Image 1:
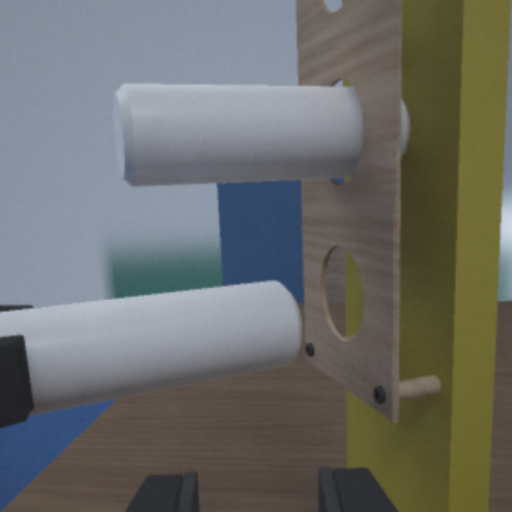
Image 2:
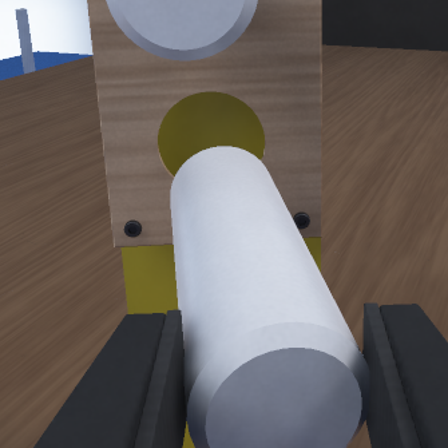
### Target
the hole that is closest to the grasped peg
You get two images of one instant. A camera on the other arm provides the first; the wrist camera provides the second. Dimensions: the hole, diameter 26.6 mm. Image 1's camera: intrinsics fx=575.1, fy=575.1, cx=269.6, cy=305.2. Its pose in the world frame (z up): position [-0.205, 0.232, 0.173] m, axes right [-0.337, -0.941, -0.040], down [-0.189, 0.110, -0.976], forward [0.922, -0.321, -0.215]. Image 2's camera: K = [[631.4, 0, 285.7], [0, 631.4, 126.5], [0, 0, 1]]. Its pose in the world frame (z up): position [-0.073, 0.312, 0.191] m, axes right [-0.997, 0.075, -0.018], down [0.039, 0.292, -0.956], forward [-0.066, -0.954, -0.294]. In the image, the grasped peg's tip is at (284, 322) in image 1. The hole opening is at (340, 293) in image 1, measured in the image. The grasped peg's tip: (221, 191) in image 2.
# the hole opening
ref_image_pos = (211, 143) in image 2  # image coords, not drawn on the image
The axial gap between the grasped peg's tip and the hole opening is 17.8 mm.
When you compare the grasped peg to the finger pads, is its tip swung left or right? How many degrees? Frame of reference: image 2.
left, 10 degrees
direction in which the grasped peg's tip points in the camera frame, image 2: [-0.20, -0.27, 0.94]
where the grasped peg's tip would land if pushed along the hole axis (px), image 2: (223, 164)
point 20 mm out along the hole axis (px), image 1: (272, 301)
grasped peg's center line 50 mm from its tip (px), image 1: (90, 352)
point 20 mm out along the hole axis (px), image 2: (208, 172)
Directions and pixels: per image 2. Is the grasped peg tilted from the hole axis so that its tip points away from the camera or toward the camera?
away
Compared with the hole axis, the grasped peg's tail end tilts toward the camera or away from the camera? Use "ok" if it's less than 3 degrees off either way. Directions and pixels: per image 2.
ok
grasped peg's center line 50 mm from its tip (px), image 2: (256, 315)
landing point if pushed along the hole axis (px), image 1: (345, 315)
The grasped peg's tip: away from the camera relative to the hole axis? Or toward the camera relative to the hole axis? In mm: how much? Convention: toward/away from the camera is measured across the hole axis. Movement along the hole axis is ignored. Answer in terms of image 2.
away, 5.1 mm
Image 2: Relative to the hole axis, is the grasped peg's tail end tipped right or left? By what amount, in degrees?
right, 7 degrees
